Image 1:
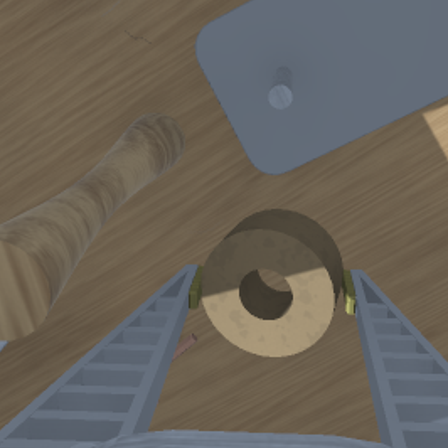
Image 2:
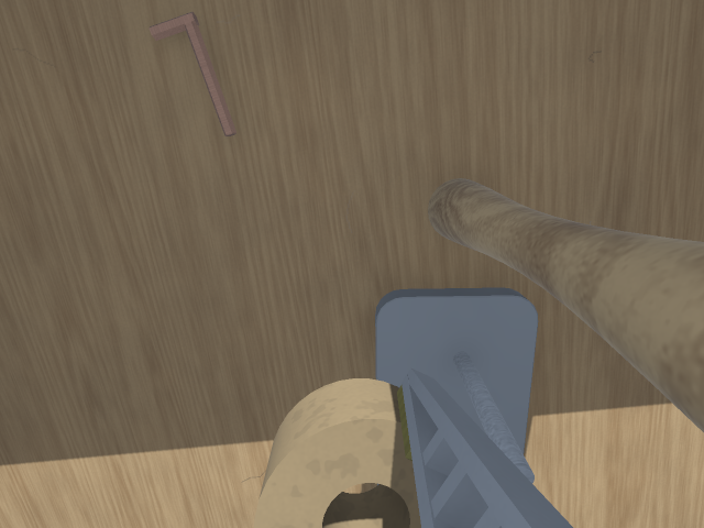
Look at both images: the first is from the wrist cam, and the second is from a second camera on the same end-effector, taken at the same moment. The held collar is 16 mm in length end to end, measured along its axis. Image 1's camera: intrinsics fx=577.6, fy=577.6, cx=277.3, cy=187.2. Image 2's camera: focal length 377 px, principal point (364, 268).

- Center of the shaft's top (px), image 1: (280, 97)
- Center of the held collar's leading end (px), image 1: (281, 268)
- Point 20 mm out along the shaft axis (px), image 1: (278, 108)
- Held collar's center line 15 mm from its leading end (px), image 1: (266, 292)
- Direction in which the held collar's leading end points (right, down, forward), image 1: [0.24, -0.25, 0.94]
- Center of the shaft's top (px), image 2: (521, 478)
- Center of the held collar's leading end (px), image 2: (356, 460)
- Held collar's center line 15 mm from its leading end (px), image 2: (365, 519)
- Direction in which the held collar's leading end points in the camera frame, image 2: [-0.11, -0.08, 0.99]
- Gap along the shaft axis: 14.1 mm
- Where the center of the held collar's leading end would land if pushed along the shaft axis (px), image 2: (358, 413)
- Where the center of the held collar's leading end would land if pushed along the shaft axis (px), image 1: (282, 247)
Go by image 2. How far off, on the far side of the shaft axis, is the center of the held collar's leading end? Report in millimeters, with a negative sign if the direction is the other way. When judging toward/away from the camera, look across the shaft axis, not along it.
-27.2
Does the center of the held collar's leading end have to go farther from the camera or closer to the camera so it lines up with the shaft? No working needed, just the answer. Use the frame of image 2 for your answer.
Farther
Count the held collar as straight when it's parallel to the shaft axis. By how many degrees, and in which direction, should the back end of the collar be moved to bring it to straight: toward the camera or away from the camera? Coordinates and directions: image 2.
8.4°, away from the camera
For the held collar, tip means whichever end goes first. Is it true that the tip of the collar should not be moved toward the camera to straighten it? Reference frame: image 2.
No
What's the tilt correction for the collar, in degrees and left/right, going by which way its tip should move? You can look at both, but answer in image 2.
9.1° right
